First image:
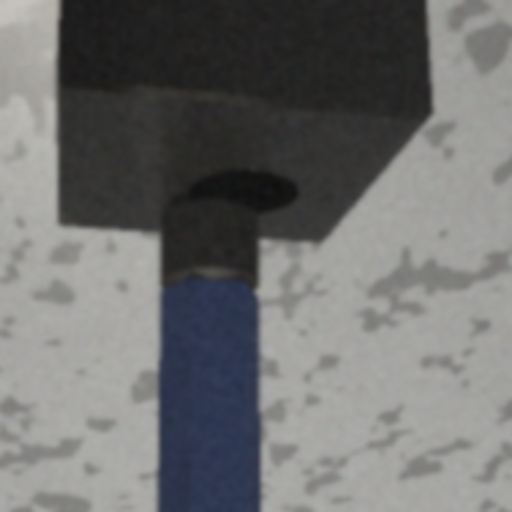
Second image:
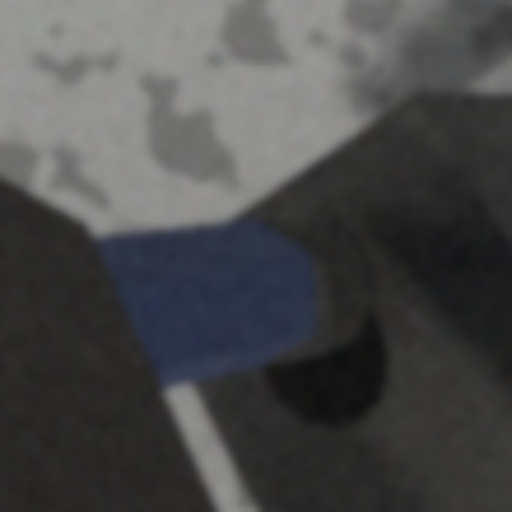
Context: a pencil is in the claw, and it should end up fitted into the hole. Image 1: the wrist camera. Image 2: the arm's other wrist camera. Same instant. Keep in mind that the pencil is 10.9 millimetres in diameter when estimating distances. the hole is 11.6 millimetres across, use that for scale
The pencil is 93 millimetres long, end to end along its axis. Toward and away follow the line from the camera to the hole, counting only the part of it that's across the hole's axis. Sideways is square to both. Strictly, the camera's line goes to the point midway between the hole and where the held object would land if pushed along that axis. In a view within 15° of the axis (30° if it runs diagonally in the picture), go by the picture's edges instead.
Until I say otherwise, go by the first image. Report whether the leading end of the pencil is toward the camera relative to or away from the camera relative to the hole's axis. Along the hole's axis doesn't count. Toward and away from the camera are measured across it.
away
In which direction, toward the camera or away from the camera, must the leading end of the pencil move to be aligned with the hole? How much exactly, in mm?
toward, 4.3 mm
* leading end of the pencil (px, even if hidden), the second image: (312, 280)
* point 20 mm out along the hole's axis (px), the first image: (244, 382)
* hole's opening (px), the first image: (243, 194)
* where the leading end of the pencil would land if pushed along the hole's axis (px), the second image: (313, 280)
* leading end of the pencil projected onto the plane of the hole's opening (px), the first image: (209, 211)
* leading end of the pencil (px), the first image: (209, 212)
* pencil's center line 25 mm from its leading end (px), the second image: (149, 310)
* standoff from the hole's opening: 0.2 mm
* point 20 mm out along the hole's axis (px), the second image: (194, 385)
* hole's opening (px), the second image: (320, 351)
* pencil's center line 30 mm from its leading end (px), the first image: (209, 488)
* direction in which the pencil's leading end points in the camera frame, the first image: [0.00, -0.98, 0.20]
